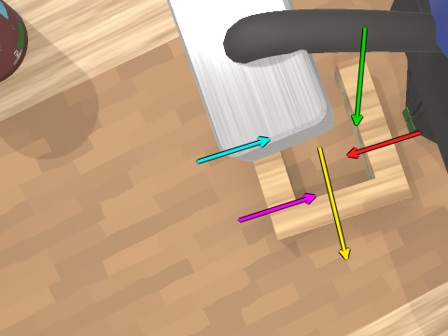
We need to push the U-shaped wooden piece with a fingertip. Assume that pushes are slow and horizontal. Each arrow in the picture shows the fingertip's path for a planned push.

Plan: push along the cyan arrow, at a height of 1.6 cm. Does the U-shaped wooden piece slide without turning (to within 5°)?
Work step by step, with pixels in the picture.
The push goes from (198, 161) to (267, 139).
In the picture, it goes mostly right.
The center of mass is at (324, 161).
The push's line passes above the center of mass.
Pushing right, above the center of mass, turns it clockwise.
Answer: No
